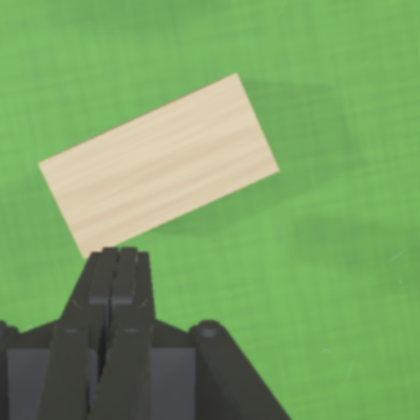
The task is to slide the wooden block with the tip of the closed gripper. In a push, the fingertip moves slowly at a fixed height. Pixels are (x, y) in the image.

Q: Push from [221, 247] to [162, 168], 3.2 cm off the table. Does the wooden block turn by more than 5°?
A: No.
